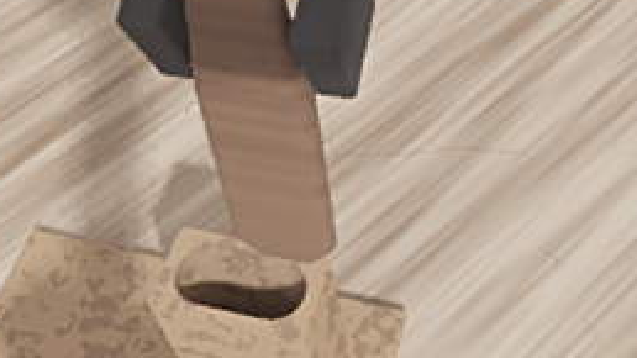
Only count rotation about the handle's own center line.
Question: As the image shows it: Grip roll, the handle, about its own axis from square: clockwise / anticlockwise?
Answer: clockwise
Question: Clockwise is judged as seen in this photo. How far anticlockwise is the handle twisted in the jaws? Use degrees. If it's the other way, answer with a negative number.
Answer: -2.7
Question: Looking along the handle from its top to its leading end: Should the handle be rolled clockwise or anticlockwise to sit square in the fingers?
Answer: anticlockwise
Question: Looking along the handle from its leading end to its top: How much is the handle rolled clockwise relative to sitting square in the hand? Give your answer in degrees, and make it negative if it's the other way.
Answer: -2.7
